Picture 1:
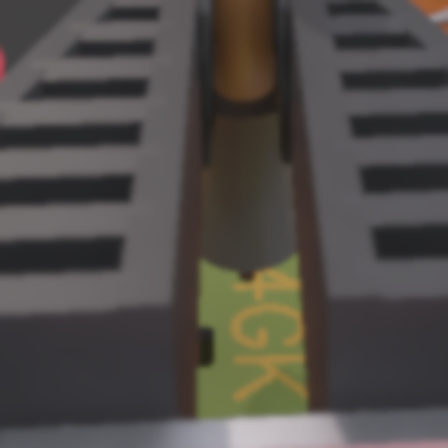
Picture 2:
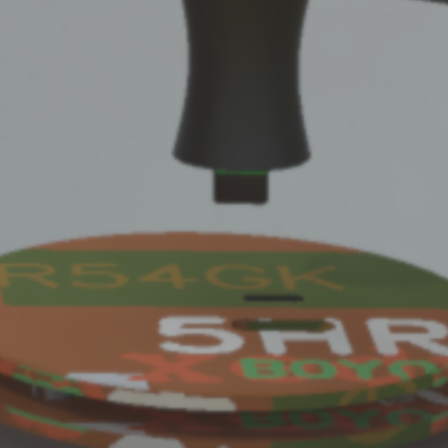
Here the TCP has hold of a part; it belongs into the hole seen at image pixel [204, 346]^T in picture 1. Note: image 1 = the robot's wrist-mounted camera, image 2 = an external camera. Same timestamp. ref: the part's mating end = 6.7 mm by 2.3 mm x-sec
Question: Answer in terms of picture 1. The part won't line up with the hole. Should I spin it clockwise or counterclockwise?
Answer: Spin it 7° counterclockwise.

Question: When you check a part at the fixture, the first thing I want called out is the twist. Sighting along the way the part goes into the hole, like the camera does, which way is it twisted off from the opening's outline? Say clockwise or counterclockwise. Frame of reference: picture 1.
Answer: clockwise

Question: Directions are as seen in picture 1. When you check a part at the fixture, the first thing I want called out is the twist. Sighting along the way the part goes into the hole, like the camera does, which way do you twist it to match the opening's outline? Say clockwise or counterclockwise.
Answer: counterclockwise

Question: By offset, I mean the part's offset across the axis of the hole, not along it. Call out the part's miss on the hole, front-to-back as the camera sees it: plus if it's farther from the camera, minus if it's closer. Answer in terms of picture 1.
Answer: +3.7 mm

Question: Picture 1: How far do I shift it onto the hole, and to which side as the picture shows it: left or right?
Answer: 6.0 mm to the left

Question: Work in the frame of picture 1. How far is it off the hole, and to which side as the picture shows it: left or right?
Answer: 6.0 mm to the right

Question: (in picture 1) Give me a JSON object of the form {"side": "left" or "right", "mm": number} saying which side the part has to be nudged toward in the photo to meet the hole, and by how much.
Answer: {"side": "left", "mm": 6.0}
